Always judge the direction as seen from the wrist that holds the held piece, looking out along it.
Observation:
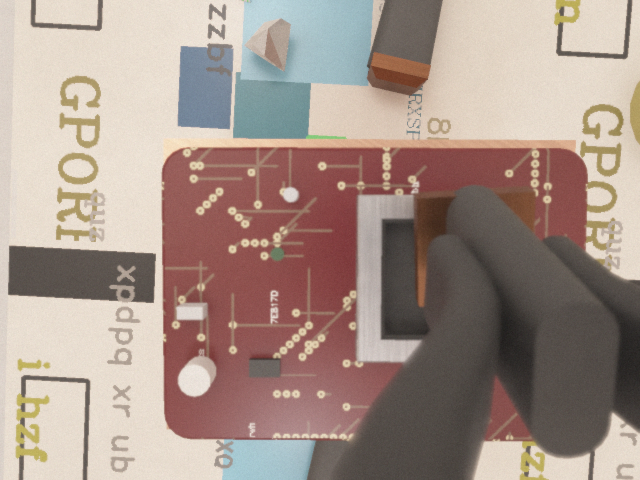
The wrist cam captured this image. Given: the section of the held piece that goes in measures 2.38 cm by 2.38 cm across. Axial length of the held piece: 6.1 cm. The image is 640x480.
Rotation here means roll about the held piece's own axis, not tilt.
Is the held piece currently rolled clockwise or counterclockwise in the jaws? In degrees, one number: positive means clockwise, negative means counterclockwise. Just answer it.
-3.9
